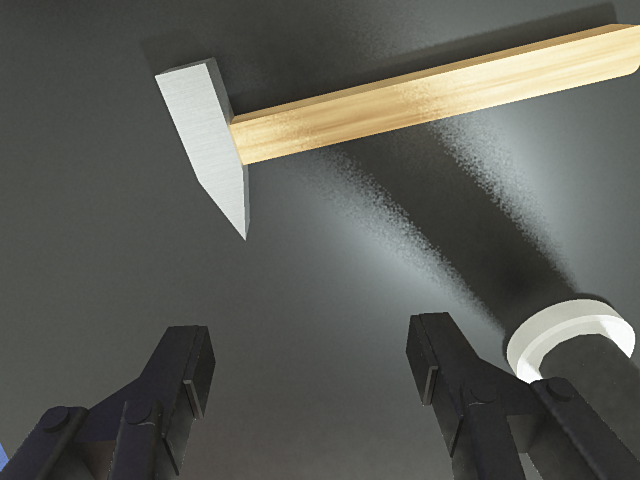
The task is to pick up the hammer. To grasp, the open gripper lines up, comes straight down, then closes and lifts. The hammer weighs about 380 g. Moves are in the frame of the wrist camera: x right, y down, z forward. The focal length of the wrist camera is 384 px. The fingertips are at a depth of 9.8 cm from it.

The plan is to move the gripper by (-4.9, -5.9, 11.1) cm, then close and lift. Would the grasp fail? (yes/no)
no

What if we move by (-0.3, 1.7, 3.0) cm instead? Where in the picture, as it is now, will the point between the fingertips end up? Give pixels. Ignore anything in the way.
(303, 365)

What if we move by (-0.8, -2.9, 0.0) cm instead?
(278, 225)
